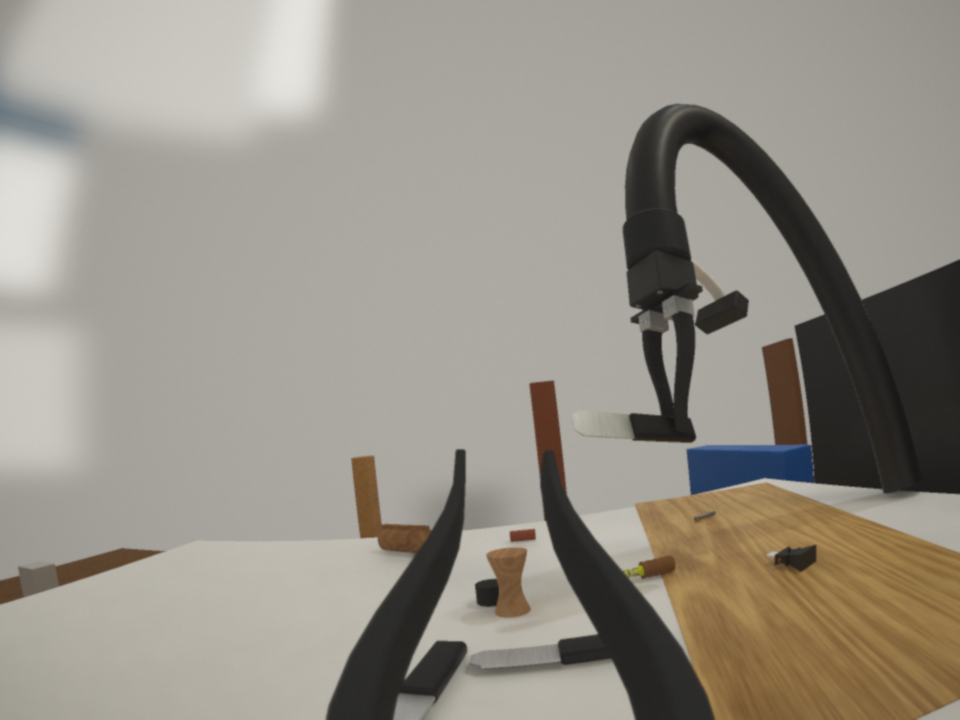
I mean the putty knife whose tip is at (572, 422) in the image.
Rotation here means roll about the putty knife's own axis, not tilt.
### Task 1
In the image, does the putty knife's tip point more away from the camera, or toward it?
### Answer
Toward
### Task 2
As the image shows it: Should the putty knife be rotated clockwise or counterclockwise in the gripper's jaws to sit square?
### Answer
Clockwise
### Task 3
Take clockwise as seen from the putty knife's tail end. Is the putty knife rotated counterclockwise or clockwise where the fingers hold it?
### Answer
Clockwise
